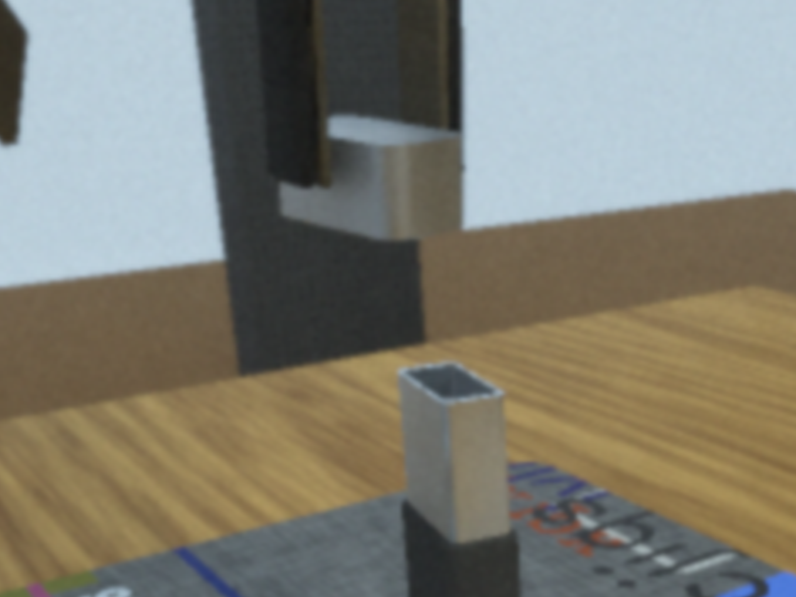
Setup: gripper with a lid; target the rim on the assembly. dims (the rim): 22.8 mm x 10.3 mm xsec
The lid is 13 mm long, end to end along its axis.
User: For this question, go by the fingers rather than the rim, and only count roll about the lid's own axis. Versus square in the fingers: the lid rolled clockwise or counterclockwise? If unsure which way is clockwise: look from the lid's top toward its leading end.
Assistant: counterclockwise
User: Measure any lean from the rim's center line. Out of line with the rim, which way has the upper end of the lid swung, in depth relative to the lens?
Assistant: Toward the lens
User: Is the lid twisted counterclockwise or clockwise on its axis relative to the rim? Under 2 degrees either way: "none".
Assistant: counterclockwise
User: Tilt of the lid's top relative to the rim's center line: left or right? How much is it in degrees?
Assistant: right, 1 degree
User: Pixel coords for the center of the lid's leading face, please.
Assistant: [372, 220]
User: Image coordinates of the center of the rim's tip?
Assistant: [448, 381]
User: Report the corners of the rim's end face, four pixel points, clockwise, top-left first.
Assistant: [394, 369], [453, 361], [507, 394], [443, 404]
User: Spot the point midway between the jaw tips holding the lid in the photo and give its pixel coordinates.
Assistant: [368, 177]
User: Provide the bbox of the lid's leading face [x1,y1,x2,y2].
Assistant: [271, 200, 476, 244]
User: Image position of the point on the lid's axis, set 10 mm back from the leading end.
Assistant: [367, 150]
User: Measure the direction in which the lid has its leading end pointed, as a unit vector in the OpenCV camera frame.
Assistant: [-0.02, 0.91, 0.42]
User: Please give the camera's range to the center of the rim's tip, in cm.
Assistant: 20.0 cm
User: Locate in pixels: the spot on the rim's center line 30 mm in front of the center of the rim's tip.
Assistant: [436, 187]
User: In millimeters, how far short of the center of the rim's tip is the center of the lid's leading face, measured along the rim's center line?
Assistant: 26 mm
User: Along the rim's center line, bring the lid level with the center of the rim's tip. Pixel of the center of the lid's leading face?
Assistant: [386, 390]
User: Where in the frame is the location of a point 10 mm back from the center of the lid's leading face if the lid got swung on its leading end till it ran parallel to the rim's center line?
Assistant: [366, 150]
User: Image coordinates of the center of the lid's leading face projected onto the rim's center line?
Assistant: [438, 215]
